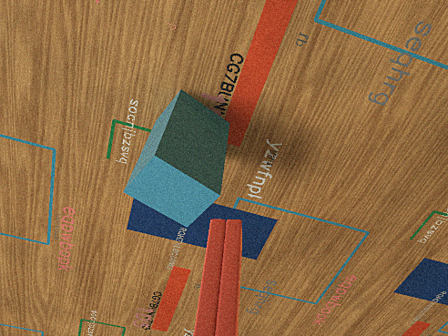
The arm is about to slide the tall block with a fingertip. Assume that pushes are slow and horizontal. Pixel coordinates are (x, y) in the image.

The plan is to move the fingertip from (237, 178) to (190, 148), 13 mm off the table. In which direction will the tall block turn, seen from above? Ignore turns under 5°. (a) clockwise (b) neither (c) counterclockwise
a

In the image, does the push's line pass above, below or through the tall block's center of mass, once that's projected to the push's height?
Below it

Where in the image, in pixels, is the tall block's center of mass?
(183, 152)
